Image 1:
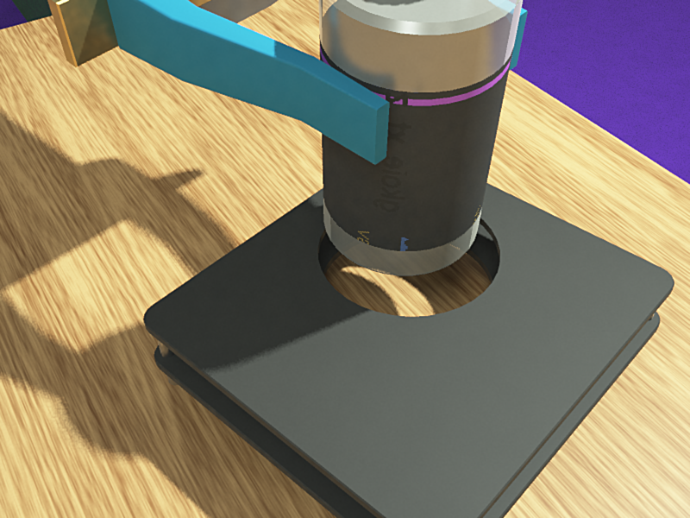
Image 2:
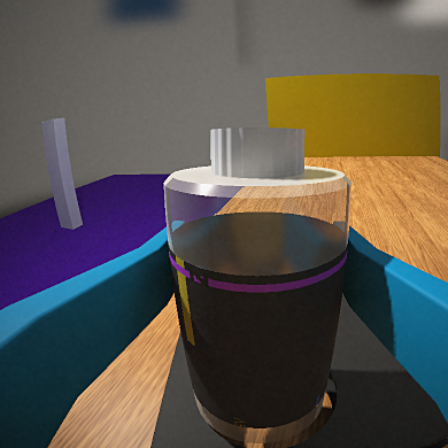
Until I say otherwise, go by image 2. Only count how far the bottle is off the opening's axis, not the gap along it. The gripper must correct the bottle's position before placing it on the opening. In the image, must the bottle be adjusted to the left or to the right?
To the right
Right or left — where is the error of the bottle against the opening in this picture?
Left
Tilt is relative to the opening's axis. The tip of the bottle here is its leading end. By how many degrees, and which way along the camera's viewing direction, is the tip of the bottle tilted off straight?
5° toward the camera
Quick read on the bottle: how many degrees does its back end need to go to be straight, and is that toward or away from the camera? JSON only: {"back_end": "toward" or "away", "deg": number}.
{"back_end": "toward", "deg": 5}
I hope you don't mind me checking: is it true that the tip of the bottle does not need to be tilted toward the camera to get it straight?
Yes
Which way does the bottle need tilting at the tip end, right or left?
Right
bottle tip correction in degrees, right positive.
4
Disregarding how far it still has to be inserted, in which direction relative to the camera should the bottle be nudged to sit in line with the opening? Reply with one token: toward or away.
away
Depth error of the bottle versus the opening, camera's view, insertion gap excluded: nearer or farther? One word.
nearer
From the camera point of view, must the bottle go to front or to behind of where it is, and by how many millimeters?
To behind, 6.4 mm
